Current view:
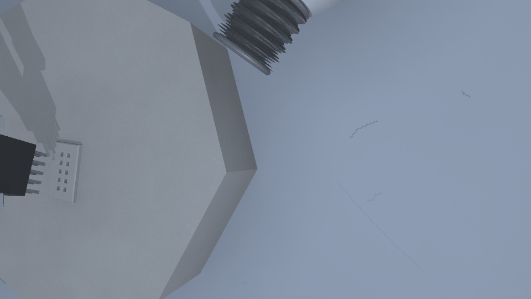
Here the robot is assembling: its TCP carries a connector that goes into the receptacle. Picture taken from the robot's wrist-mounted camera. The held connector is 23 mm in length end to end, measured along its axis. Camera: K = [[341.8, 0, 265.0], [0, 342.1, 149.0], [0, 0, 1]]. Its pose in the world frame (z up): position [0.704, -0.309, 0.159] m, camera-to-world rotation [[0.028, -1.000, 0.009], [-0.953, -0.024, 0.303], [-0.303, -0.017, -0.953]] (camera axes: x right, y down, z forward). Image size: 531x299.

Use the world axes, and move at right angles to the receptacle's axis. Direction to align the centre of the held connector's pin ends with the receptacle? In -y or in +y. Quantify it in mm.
+y, 1.2 mm

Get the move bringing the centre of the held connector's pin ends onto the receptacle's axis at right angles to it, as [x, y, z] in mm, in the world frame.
[0.1, 1.2, 0.0]

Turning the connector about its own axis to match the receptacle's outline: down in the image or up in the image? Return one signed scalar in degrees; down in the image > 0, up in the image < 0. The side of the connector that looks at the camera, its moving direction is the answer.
9

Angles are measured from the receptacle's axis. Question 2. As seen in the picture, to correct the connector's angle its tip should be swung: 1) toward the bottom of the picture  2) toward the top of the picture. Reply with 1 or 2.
2

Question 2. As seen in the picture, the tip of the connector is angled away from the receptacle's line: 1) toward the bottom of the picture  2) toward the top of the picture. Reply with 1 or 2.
1

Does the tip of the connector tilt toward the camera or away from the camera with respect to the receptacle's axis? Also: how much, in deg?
Toward, 1 degree

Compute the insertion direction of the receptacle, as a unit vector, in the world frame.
[0.00, 0.00, -1.00]

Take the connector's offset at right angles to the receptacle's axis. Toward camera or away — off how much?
1.2 mm toward the camera.

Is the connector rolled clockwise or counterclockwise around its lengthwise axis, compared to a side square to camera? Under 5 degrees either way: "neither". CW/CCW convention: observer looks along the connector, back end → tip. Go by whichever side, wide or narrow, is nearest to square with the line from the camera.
Counterclockwise
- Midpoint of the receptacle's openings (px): (62, 171)
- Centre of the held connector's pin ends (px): (39, 173)
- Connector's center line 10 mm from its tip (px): (12, 167)
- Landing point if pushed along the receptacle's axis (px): (65, 172)
